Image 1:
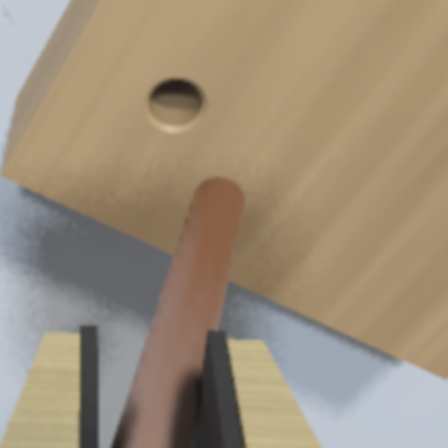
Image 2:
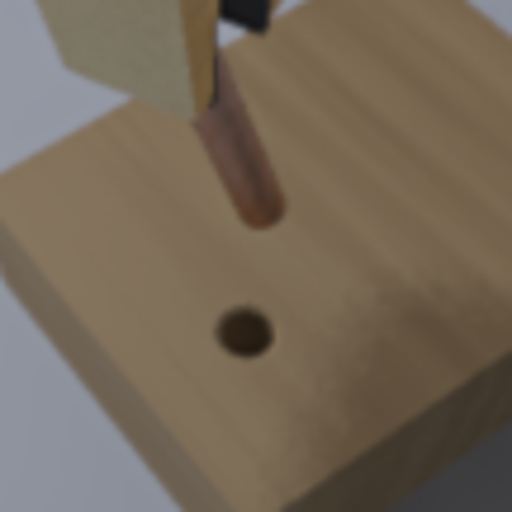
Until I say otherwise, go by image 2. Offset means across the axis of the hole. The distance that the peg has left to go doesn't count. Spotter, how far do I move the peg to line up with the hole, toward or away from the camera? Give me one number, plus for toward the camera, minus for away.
+3.4 mm
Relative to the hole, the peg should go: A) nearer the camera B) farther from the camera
A
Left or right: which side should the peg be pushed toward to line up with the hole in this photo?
left
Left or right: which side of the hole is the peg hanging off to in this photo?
right
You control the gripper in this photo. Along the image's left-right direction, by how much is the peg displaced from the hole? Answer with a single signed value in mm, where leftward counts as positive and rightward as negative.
-2.2 mm
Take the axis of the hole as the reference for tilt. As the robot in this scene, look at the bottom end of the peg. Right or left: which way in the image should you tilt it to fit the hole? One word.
left
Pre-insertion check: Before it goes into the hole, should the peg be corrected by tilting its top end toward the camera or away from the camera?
Its top end should be tilted 6° away from the camera.
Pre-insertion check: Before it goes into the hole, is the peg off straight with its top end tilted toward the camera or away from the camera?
Its top end is tilted 6° toward the camera.
